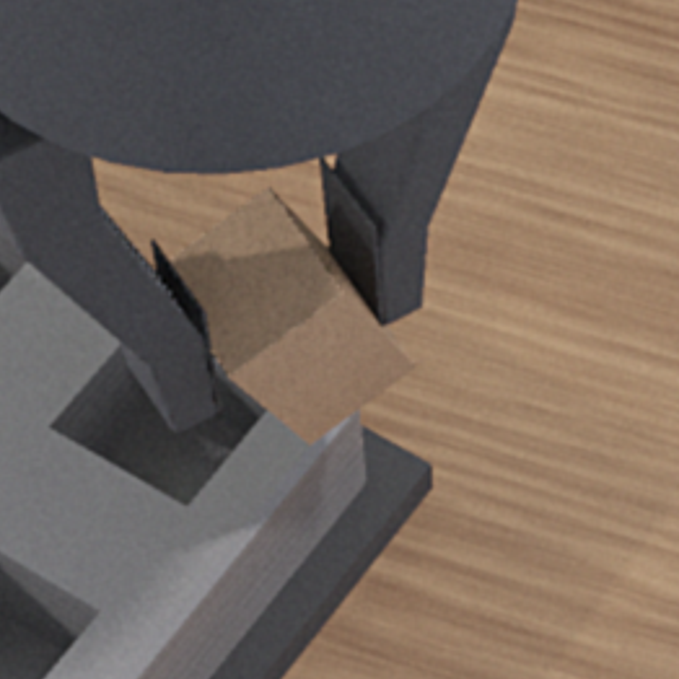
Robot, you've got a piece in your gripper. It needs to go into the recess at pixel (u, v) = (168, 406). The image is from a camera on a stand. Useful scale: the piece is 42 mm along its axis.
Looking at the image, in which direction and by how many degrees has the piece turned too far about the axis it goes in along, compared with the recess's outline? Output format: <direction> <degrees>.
clockwise 25

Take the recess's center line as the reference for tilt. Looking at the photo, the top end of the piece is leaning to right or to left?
left

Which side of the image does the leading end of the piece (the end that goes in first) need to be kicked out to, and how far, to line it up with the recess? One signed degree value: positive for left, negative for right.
15°

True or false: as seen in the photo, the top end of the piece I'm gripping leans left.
True

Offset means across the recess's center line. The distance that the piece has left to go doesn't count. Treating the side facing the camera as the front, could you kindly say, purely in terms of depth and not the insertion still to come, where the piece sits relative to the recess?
In front of it

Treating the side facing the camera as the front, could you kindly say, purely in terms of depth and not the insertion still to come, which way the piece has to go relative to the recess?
Toward the back

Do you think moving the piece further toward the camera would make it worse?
Yes

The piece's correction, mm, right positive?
-27.0 mm

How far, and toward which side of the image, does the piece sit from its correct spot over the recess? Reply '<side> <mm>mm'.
right 27.0mm

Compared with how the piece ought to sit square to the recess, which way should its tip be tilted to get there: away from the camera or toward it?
Toward it

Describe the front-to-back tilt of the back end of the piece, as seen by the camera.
Leaning toward the camera
